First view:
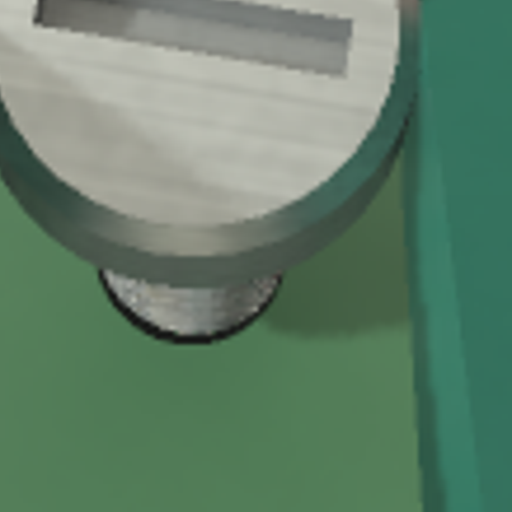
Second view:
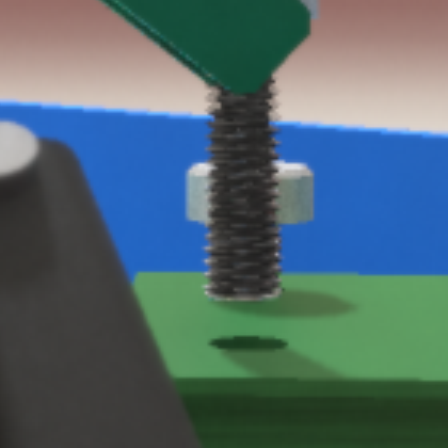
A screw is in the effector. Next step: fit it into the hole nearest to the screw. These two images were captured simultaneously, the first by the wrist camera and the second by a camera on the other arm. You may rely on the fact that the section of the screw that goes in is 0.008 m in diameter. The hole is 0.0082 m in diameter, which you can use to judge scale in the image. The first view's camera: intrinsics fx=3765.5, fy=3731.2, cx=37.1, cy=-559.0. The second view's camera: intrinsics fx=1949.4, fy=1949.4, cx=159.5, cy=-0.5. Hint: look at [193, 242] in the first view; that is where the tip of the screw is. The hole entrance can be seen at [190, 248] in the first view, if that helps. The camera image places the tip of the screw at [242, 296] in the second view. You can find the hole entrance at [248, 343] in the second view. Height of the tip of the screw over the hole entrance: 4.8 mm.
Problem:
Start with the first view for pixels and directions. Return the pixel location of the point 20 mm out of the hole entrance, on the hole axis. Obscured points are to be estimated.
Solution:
[191, 139]
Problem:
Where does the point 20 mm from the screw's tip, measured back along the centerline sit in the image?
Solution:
[193, 127]
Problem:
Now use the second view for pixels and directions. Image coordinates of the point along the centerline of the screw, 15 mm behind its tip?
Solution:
[242, 149]
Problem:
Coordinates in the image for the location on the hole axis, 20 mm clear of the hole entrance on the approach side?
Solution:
[249, 147]
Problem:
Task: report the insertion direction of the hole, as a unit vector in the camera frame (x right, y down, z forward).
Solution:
[0.00, 1.00, 0.00]
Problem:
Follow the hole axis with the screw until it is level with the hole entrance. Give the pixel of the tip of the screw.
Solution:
[242, 343]
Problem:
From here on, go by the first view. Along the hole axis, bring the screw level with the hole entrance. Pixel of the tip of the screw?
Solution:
[193, 265]
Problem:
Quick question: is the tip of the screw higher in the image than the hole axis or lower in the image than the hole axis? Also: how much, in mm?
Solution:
0.7 mm lower
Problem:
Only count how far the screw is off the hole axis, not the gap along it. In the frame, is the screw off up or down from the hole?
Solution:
down
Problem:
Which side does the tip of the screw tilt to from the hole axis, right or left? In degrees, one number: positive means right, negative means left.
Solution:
0
